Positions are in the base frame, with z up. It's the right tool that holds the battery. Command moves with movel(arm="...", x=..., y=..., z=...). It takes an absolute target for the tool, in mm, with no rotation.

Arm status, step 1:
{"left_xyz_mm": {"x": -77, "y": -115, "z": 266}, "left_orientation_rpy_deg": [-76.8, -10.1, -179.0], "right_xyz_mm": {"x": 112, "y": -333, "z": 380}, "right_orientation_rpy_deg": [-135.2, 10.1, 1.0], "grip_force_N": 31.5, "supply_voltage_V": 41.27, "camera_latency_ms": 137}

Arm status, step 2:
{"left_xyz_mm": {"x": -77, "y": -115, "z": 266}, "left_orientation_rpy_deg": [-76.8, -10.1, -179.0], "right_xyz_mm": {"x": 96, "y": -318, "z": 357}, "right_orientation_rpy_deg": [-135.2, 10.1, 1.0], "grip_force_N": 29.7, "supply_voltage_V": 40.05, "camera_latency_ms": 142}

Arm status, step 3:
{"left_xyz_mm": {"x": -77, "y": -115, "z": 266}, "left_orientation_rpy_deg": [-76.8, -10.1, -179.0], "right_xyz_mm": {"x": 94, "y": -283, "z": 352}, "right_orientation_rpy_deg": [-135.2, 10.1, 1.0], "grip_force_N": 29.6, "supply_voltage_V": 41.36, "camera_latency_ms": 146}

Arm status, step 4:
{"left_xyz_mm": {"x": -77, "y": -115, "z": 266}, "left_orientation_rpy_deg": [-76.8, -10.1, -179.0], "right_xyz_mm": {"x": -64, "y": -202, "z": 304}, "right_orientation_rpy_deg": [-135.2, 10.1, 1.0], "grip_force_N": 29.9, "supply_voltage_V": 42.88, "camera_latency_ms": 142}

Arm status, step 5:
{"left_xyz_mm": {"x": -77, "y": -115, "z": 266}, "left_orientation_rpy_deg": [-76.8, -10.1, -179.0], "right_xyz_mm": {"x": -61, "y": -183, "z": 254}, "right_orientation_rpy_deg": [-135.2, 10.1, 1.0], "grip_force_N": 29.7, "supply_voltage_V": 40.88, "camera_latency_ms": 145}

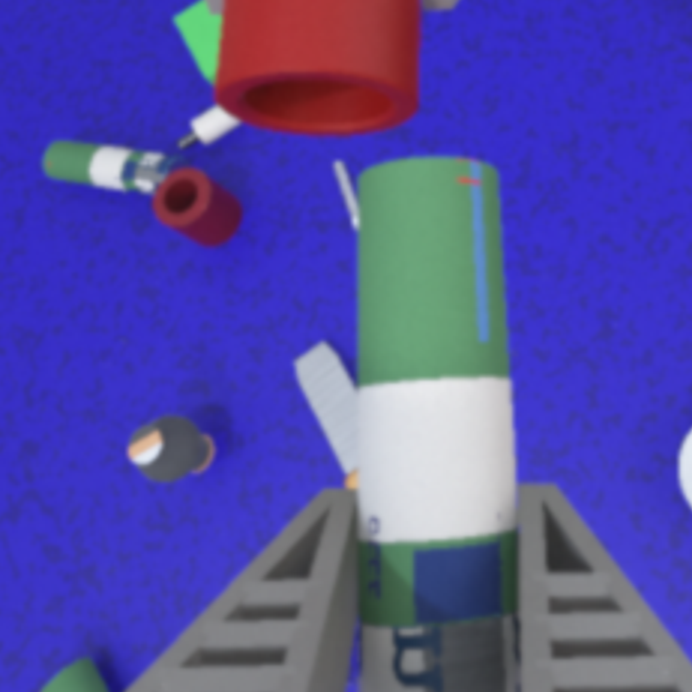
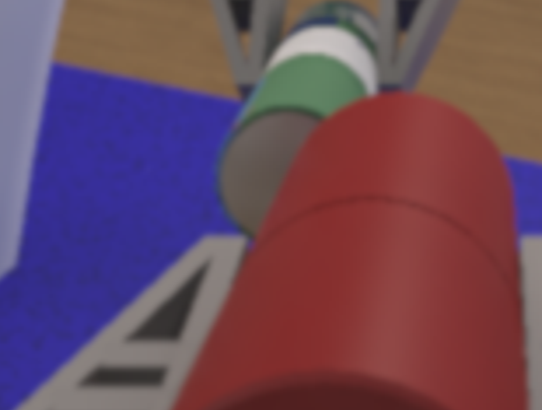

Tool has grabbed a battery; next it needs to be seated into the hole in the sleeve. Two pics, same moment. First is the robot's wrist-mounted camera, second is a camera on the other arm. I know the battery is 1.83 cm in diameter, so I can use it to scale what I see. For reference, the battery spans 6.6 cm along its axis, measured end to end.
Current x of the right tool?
-61 mm
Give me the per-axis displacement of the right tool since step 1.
{"x": -173, "y": 150, "z": -126}
